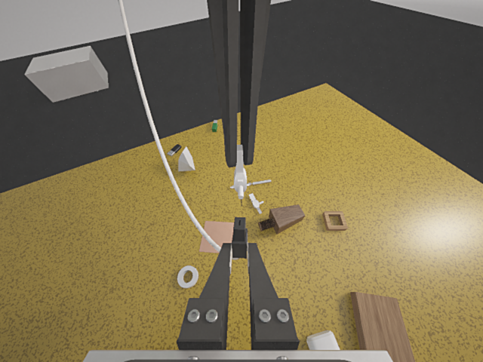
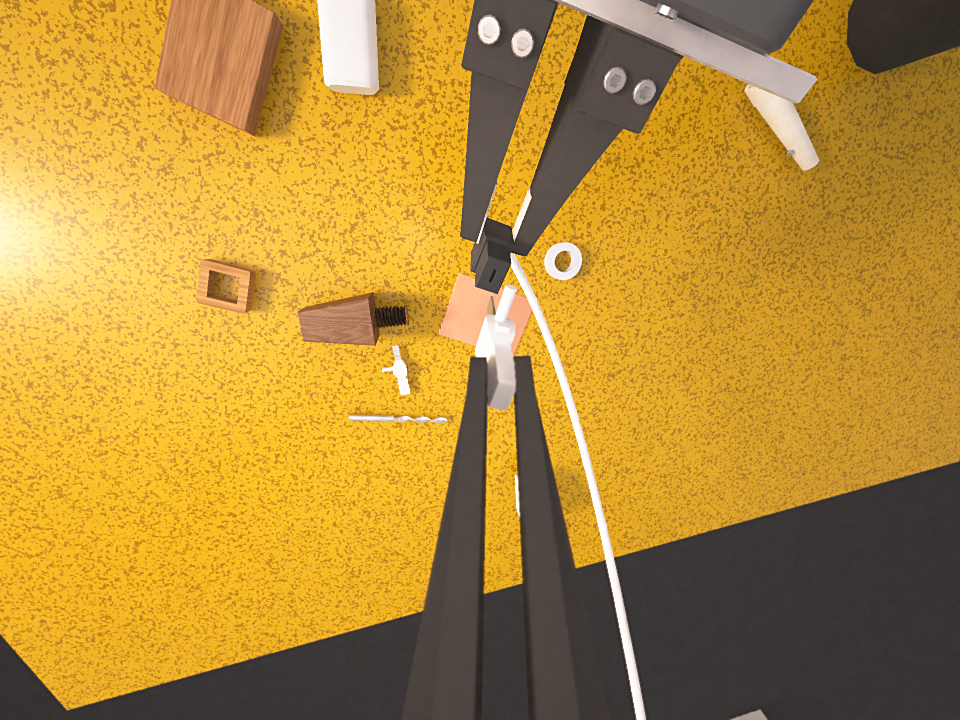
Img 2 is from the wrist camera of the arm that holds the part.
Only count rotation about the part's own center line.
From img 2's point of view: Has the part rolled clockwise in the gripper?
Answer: Yes

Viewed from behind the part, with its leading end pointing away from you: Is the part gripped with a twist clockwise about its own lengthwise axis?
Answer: Yes

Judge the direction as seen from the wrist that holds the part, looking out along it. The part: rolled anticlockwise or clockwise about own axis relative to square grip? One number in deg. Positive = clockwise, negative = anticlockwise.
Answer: +18
